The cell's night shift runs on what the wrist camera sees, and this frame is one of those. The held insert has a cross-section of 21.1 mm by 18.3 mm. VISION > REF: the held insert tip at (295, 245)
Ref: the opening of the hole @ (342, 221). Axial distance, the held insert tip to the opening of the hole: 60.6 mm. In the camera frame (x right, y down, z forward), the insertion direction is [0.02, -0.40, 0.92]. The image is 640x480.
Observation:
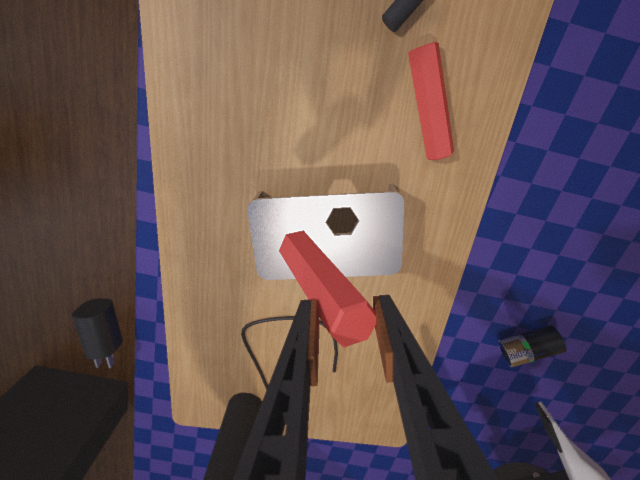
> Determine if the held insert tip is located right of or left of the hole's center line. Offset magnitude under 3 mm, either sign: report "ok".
left
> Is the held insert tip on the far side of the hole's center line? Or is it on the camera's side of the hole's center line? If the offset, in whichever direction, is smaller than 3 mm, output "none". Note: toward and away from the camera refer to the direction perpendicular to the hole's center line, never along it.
camera's side
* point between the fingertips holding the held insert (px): (345, 310)
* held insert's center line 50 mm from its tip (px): (328, 289)
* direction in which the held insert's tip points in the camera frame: [-0.35, -0.37, 0.86]
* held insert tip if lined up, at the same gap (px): (346, 257)
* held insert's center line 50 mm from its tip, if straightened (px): (285, 293)
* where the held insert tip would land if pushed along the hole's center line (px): (303, 212)
